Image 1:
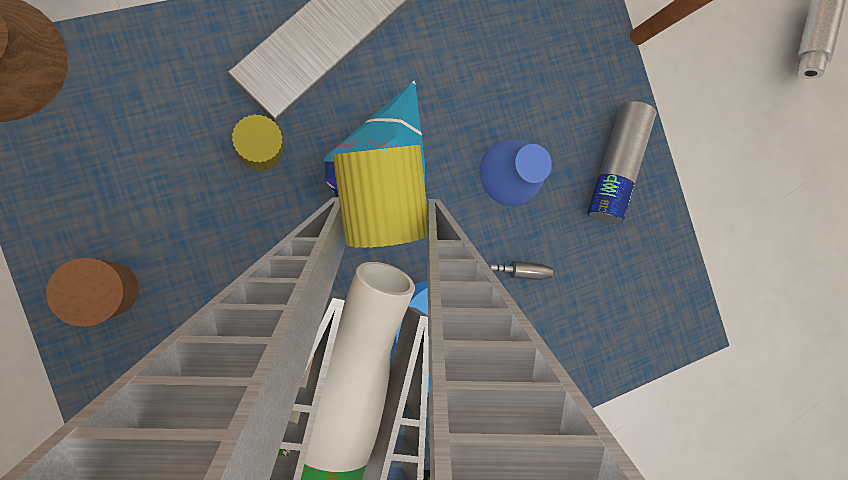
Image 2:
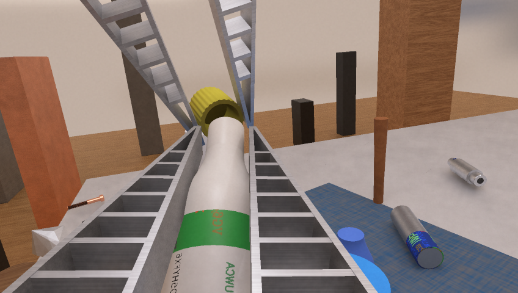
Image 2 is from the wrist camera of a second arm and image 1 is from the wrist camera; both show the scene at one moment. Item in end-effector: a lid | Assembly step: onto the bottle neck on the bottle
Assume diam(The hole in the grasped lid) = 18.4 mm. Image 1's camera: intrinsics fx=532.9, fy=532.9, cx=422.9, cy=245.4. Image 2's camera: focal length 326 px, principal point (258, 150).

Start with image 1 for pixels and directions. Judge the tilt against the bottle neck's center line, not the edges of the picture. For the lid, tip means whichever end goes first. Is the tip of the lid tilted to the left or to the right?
The tip is tilted to the right.

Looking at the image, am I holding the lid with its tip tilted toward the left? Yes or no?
No

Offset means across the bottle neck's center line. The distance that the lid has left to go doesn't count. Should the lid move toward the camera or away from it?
toward

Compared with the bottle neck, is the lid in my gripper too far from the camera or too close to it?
It's too far from the camera.

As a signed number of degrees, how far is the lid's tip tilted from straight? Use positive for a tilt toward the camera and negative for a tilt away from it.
+13°

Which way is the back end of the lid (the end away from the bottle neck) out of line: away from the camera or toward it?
Away from the camera

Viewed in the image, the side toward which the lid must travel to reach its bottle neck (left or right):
Right

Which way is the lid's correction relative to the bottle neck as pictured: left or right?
Right
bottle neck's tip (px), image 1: (386, 277)
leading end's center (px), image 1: (387, 238)
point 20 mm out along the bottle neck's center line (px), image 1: (411, 213)
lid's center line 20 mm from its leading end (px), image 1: (378, 163)
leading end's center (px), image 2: (222, 121)
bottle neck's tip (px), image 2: (226, 129)
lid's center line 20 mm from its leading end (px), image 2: (211, 108)
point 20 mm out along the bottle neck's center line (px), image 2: (228, 103)
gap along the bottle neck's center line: 10.0 mm
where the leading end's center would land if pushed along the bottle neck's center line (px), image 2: (221, 135)
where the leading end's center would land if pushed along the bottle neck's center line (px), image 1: (376, 269)

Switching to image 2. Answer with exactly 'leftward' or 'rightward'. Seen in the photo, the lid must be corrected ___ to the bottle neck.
rightward
